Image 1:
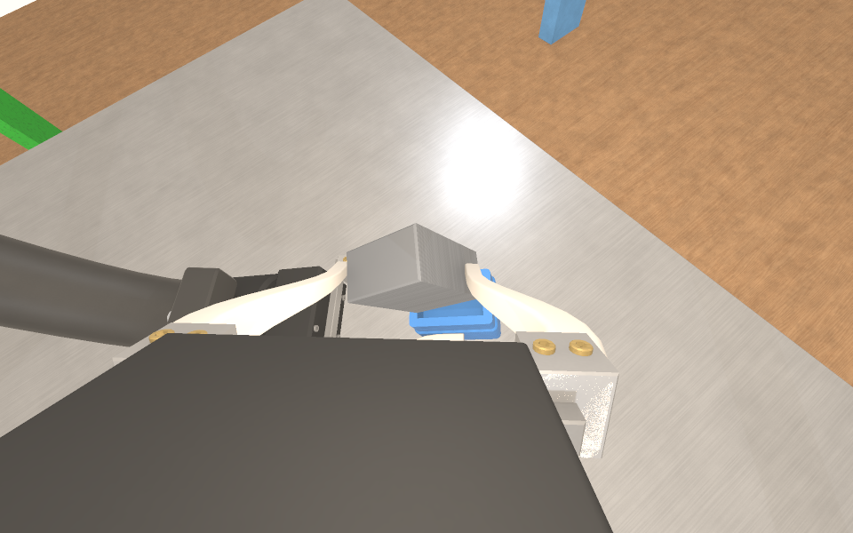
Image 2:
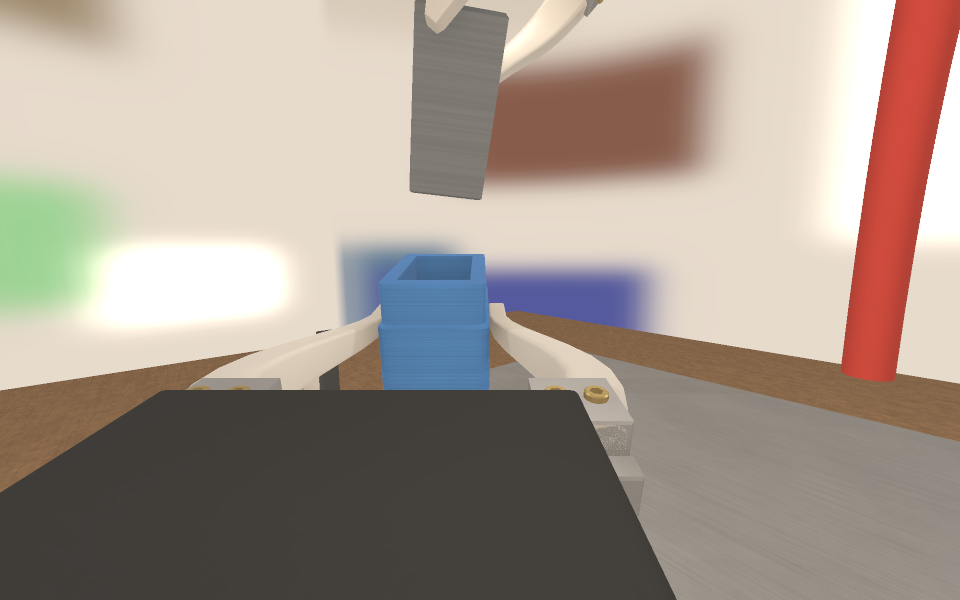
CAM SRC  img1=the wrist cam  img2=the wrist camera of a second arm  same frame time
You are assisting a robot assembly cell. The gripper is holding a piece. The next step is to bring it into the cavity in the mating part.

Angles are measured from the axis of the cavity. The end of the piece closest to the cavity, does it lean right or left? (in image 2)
It leans left.
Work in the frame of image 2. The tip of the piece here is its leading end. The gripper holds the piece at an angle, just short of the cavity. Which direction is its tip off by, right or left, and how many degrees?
Left, 6 degrees
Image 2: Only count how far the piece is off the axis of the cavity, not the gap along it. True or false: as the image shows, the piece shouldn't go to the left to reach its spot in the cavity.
False
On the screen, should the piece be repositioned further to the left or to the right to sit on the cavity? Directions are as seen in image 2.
It should be repositioned further to the left.
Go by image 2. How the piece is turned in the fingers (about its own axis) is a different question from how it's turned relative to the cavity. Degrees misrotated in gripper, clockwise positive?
-8°
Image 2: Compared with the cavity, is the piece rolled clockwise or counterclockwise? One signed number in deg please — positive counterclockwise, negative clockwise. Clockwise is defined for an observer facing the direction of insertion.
4
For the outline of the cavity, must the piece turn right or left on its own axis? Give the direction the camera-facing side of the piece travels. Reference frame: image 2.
left
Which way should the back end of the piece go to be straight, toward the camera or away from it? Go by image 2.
Away from the camera, by 21°.
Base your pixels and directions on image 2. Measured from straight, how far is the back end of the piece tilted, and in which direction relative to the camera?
21°, toward the camera
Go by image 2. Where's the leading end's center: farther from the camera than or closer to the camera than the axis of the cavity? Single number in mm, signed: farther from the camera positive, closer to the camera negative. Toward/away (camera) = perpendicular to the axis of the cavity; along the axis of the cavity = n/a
6
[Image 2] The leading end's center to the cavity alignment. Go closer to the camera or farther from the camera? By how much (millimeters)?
6 mm closer
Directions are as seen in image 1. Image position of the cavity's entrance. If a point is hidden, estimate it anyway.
(449, 297)
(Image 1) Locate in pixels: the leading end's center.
(446, 283)
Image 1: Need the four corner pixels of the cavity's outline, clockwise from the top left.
(418, 281), (481, 276), (483, 315), (417, 318)
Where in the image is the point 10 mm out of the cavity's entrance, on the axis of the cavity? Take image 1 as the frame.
(445, 293)
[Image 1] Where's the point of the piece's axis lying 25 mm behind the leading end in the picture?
(419, 276)
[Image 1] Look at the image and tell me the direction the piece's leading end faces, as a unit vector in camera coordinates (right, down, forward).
[0.60, 0.20, 0.78]
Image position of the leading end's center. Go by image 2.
(447, 175)
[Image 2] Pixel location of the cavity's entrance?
(439, 266)
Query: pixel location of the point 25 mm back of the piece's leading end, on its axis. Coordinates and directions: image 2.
(453, 107)
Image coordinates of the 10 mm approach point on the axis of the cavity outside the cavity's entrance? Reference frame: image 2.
(438, 242)
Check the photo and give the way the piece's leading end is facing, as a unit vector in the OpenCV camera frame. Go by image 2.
[-0.14, 0.78, 0.61]
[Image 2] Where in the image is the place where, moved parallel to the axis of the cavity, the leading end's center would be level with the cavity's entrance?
(449, 263)
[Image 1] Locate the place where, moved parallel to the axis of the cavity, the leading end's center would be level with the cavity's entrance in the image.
(458, 302)
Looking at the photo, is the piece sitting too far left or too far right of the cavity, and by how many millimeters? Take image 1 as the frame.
Too far right, 6 mm
